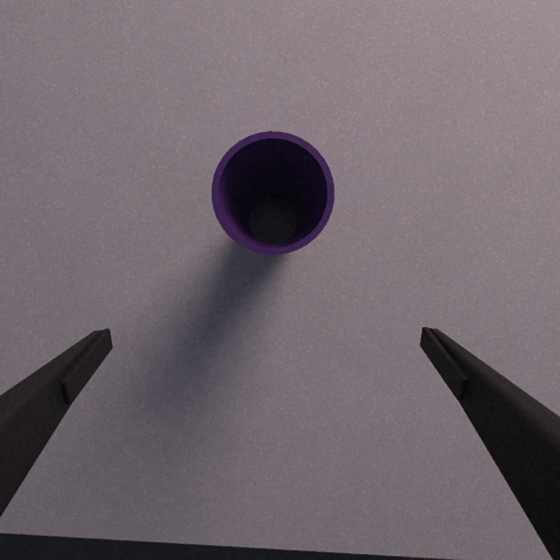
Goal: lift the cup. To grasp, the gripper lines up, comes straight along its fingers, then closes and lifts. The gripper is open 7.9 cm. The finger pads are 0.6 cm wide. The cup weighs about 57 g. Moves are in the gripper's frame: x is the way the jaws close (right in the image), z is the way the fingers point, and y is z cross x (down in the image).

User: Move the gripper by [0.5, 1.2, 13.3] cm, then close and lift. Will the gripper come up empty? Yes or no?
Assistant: Yes
